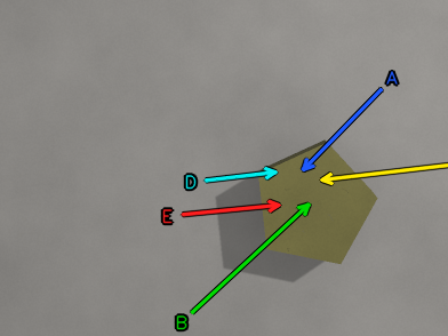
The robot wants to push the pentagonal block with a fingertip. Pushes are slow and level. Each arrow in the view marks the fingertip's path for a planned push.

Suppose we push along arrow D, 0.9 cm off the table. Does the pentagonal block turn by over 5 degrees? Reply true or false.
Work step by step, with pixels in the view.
The push goes from (206, 180) to (275, 172).
In the view, it goes mostly right.
The center of mass is at (313, 201).
The push's line passes above the center of mass.
Pushing right, above the center of mass, turns it clockwise.
Answer: true
